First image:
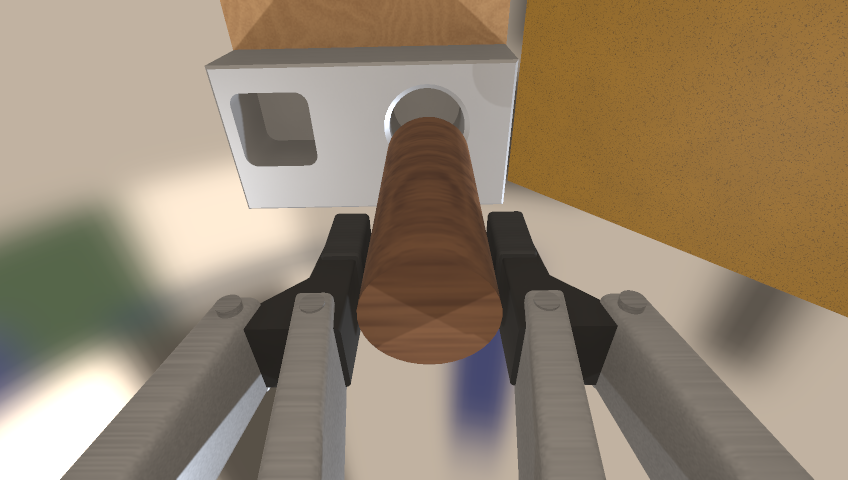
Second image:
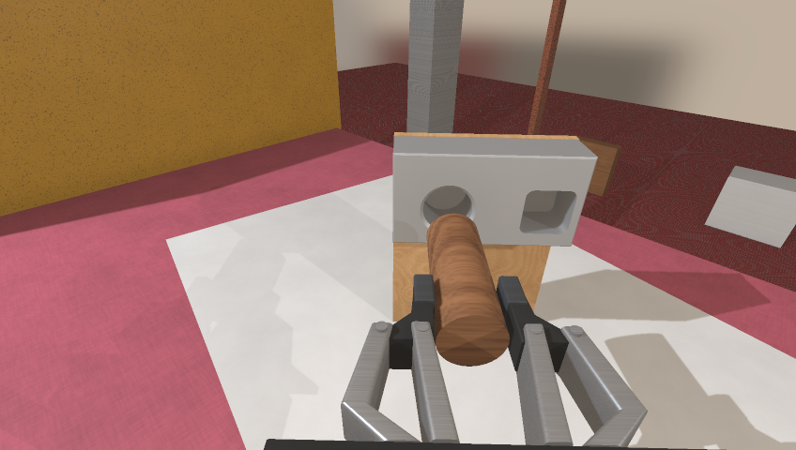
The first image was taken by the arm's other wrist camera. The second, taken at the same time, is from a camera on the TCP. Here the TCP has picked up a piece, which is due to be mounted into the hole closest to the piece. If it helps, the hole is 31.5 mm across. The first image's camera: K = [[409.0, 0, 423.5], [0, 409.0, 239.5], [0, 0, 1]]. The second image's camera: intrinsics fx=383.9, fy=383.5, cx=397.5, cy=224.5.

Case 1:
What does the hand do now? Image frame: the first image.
It's lined up and straight, so slide it straight in.
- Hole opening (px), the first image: [427, 128]
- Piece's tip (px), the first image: [428, 157]
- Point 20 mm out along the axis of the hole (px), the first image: [427, 147]
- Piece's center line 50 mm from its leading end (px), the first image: [428, 238]
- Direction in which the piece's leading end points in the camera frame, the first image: [0.00, -0.58, 0.81]
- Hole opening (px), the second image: [447, 210]
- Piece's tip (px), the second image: [452, 235]
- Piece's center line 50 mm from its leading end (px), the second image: [463, 294]
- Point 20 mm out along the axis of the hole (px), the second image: [450, 227]
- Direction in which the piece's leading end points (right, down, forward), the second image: [0.02, -0.52, 0.85]
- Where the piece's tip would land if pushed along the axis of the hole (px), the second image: [447, 210]
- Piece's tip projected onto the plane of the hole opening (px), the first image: [427, 128]
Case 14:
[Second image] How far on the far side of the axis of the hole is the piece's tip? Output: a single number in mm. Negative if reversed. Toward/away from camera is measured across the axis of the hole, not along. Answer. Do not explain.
0.0
